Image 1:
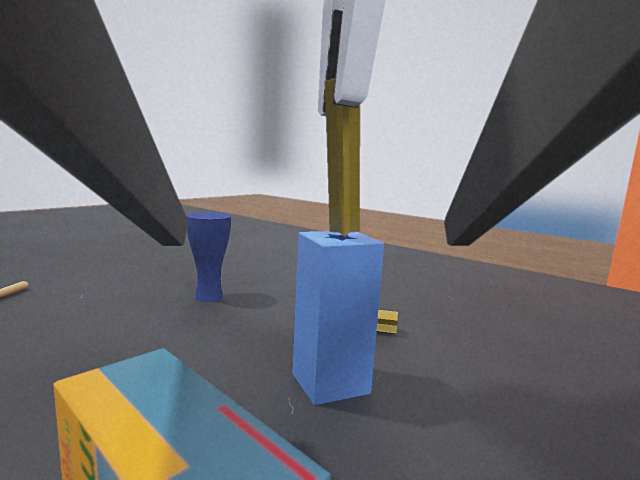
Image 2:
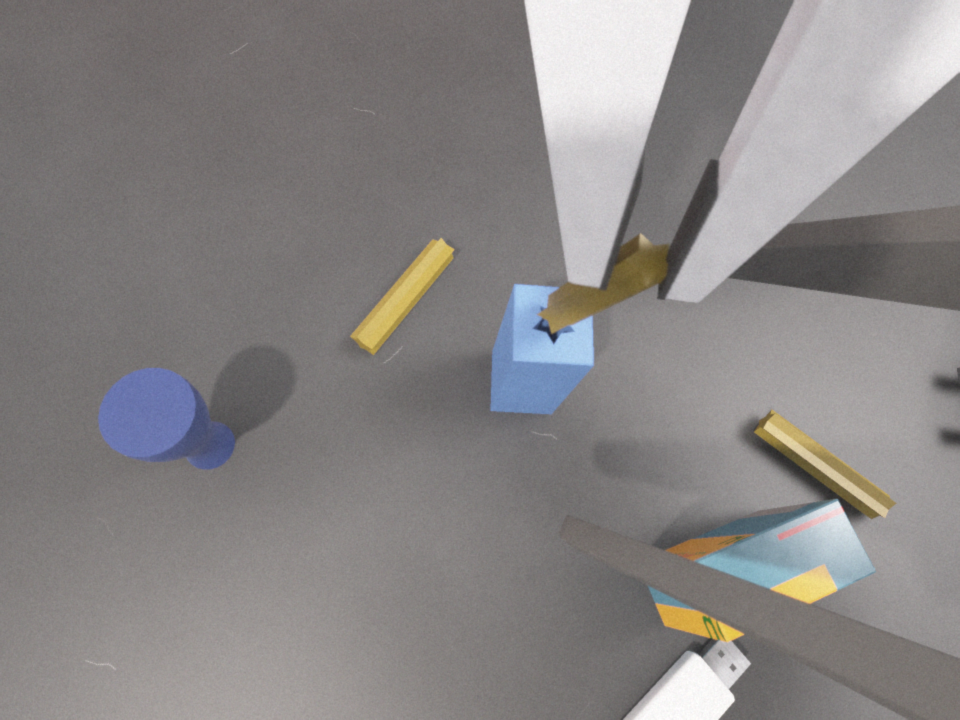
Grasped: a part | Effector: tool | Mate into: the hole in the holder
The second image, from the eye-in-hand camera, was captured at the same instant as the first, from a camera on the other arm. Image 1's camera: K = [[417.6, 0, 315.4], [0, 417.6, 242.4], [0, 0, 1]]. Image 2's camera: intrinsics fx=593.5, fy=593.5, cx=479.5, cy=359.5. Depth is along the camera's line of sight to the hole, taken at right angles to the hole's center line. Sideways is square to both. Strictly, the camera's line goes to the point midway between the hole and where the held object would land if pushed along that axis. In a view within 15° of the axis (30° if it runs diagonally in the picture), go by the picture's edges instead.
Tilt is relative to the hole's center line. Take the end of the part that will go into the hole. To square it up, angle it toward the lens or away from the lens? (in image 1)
Toward the lens

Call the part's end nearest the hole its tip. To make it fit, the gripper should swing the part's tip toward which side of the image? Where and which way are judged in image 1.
Left

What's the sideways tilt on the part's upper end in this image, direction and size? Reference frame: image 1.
Left, 4°

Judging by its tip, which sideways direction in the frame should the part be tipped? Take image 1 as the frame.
Left

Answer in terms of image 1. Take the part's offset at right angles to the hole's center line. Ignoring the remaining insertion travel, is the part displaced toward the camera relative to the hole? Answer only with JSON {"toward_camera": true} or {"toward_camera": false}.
{"toward_camera": false}

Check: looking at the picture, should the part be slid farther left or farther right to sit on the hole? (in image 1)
Farther left

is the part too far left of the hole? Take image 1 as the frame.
no

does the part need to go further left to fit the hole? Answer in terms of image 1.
yes

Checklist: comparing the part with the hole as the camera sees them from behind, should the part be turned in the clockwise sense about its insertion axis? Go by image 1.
No

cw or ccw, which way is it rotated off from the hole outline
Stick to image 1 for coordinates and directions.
cw
